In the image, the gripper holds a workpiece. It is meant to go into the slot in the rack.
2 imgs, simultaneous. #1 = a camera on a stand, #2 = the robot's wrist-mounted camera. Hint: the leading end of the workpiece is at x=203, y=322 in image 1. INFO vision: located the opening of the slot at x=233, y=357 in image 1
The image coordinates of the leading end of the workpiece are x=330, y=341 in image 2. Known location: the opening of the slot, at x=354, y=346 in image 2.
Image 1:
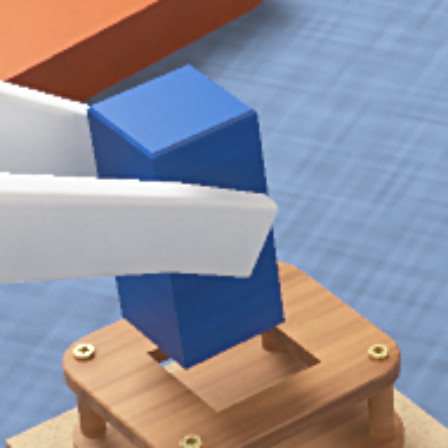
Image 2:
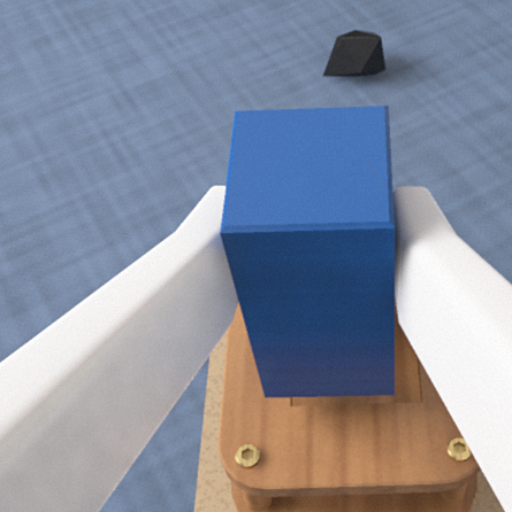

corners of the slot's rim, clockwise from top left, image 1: x=146, y=353, x=249, y=305, x=321, y=361, x=217, y=412
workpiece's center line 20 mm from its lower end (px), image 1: x=190, y=235
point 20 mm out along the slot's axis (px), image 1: x=226, y=272
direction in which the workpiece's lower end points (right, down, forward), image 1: [0.04, 0.81, 0.59]
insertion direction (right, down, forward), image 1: [-0.01, 0.81, 0.59]
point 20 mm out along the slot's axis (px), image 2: x=353, y=285
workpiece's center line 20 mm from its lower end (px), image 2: x=323, y=278
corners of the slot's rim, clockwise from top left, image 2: x=292, y=296, x=412, y=293, x=423, y=402, x=290, y=406
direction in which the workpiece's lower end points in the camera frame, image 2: [0.05, 0.64, 0.77]
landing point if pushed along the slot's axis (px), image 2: x=332, y=362
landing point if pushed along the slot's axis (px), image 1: x=206, y=353
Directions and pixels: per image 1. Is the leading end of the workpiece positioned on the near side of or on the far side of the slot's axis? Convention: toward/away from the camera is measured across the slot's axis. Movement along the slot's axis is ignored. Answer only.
far side
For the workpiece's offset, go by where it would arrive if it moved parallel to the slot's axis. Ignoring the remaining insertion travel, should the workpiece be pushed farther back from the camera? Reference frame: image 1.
No.
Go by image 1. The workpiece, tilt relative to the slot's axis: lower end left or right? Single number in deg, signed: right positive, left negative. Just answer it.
2.6
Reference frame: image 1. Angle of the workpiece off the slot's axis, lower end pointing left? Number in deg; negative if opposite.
-2.6
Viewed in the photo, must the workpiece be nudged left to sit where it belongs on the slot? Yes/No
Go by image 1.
No
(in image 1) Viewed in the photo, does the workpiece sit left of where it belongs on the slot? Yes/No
Yes
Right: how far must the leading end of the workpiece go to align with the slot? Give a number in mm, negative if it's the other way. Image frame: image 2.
4.4
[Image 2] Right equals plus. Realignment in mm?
4.4 mm
